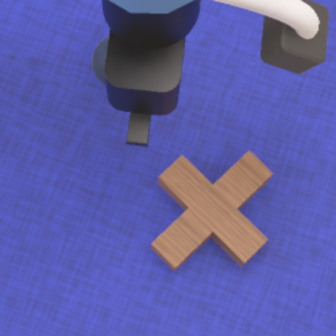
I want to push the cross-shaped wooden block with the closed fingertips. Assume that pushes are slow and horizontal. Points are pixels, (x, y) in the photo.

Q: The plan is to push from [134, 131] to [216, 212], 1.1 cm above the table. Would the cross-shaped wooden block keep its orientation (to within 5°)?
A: Yes.
